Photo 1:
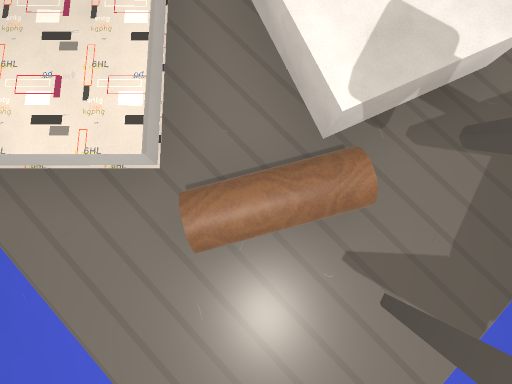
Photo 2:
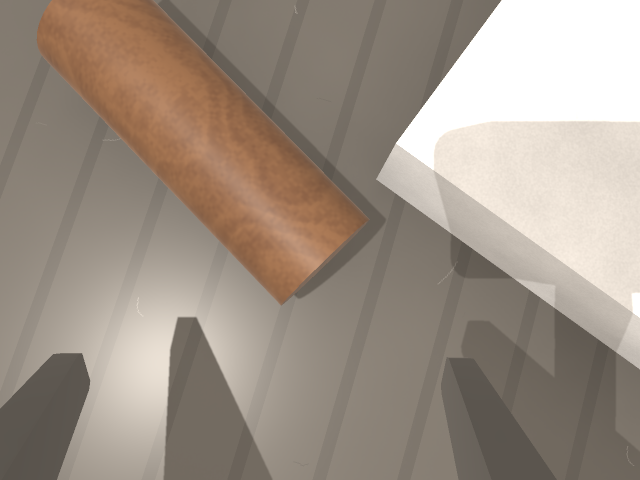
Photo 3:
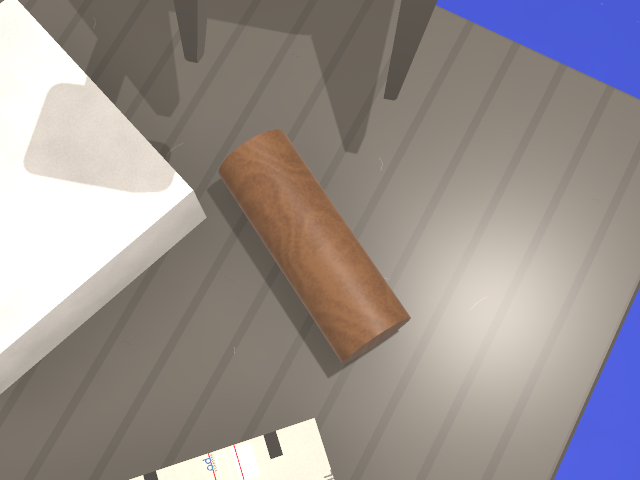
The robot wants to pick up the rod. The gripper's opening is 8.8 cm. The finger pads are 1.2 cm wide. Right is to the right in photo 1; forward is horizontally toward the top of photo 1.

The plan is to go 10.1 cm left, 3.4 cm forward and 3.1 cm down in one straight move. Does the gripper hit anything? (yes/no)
yes
